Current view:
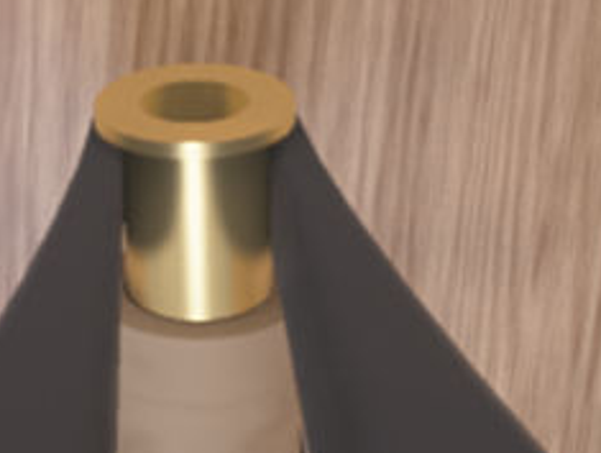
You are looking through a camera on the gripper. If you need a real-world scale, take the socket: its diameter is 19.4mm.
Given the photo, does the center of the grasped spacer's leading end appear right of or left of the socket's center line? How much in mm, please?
Right, 0.5 mm

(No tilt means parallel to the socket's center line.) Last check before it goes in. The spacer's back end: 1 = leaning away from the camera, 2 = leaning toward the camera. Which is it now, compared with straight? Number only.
2

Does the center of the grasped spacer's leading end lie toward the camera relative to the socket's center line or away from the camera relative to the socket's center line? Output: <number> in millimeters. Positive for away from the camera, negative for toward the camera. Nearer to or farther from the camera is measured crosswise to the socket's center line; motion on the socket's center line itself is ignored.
-3.1

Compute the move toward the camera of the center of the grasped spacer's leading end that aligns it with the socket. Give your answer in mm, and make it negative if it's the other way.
-3.1

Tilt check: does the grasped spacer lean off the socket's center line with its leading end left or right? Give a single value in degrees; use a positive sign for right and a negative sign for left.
2
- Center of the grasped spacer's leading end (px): (199, 281)
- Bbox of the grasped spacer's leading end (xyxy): [128, 246, 272, 319]
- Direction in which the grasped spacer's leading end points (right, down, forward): [0.04, 0.97, 0.26]
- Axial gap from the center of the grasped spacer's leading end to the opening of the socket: 2.2 mm
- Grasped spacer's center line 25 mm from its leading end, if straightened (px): (201, 100)
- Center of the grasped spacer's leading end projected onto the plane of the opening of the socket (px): (199, 297)
